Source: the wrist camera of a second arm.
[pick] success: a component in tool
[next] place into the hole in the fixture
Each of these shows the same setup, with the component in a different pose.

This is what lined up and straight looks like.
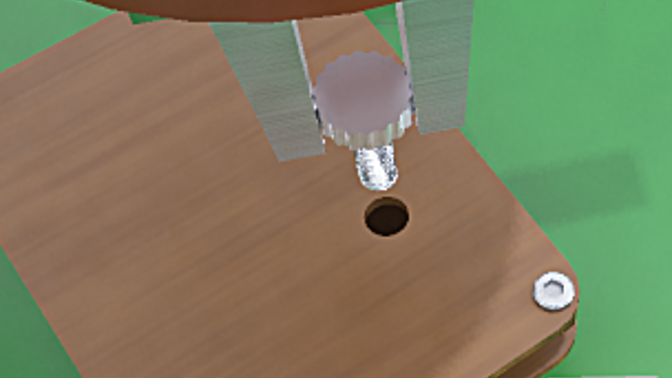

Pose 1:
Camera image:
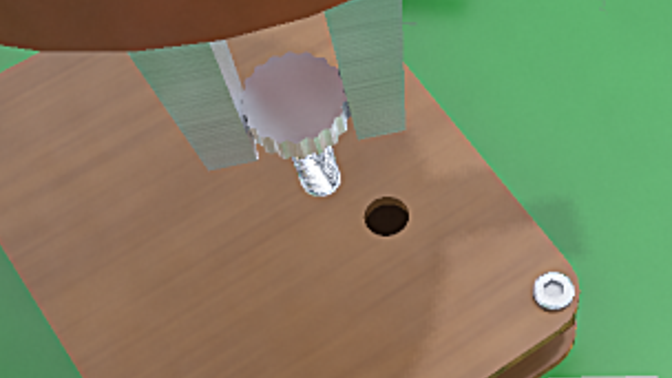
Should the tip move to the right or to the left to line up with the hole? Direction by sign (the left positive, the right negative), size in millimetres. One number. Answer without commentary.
-9
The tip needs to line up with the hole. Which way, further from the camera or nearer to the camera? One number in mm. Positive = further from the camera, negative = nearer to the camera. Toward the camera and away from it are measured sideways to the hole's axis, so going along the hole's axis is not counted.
4
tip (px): (321, 179)
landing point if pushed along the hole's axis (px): (340, 248)

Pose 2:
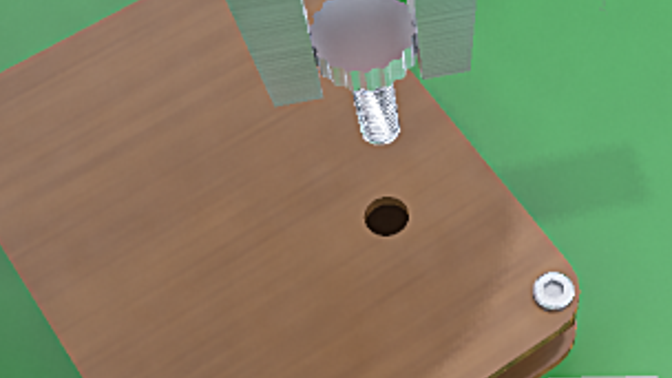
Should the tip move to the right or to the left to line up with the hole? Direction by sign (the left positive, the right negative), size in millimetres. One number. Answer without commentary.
2
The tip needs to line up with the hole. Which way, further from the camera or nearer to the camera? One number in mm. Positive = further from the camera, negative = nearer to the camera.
0
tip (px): (380, 129)
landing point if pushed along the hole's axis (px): (395, 212)

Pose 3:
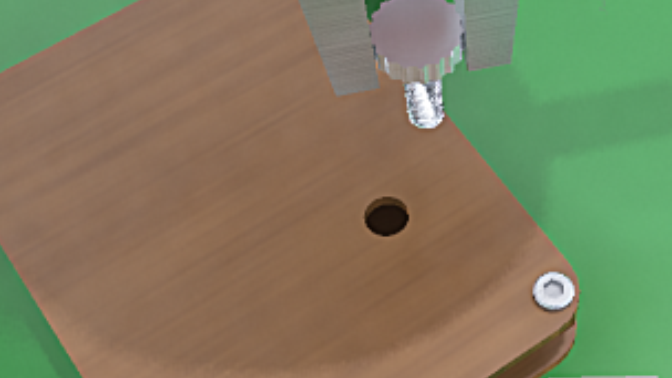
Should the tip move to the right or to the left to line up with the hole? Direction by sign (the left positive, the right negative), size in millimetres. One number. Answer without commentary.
9
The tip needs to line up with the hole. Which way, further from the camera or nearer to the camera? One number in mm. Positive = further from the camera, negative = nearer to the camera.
-13
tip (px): (426, 114)
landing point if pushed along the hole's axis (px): (429, 144)

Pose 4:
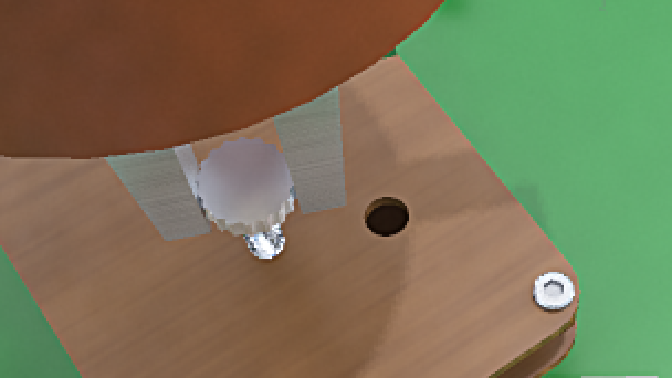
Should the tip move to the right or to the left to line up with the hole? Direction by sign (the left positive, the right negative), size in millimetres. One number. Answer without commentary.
-20
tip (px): (266, 242)
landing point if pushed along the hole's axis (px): (268, 247)

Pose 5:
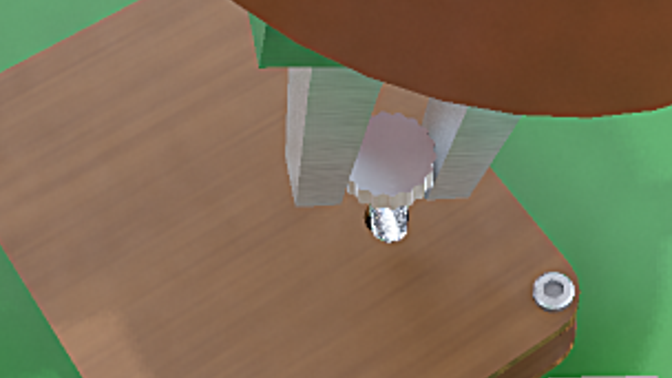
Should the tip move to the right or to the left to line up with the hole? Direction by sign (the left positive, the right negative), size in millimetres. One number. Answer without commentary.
0
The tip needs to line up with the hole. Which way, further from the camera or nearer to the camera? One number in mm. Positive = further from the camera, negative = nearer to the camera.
5
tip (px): (389, 226)
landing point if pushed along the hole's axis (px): (392, 240)

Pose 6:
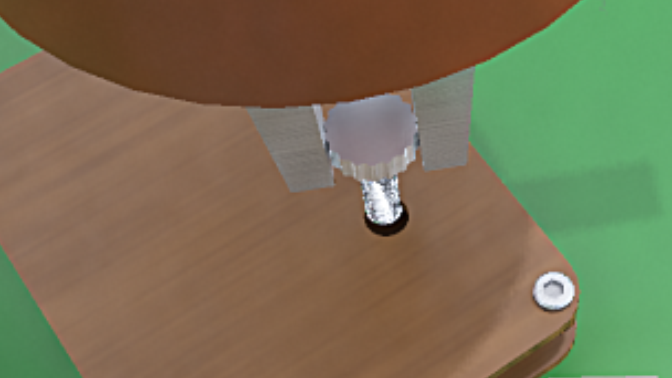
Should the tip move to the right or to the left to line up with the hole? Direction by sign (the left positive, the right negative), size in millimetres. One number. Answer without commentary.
0
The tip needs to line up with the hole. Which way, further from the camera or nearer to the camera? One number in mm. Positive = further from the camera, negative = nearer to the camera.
-1
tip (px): (383, 210)
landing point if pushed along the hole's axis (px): (384, 212)

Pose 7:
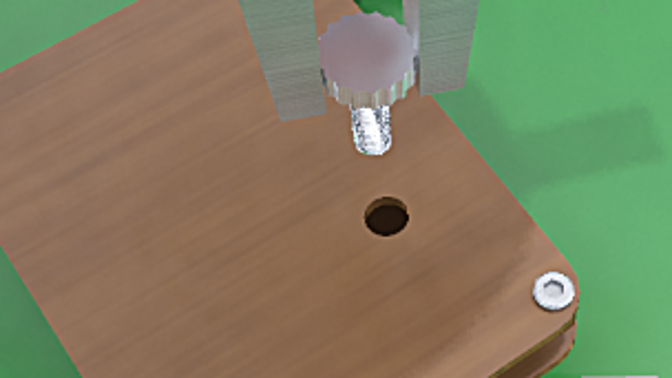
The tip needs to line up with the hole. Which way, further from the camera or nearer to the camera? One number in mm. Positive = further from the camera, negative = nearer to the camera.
-5
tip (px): (372, 140)
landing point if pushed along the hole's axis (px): (381, 188)
